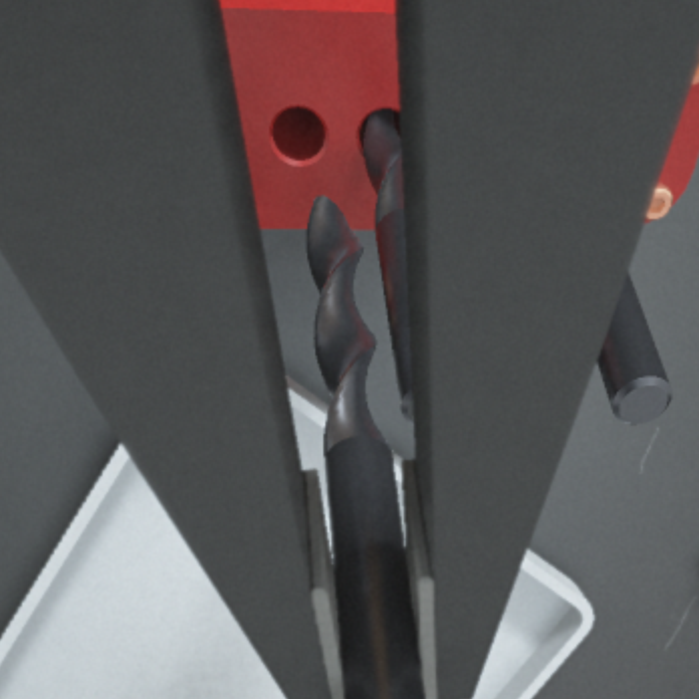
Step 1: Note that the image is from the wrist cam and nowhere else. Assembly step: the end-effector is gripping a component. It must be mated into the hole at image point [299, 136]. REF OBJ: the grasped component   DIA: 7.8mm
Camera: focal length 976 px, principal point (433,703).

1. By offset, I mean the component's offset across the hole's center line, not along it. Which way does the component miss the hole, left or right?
right
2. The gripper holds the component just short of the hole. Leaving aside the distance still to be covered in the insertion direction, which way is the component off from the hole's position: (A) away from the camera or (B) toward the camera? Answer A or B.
B
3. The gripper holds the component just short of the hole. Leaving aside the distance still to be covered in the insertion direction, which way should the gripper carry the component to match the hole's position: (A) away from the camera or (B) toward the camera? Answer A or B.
A
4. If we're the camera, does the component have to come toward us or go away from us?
away from us
